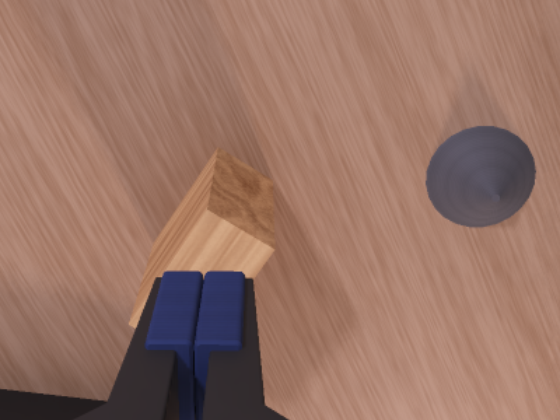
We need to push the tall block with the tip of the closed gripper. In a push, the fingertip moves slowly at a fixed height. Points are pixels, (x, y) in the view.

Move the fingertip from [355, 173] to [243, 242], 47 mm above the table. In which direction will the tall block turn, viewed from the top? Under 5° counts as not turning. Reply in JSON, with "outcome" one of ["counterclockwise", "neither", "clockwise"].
{"outcome": "neither"}
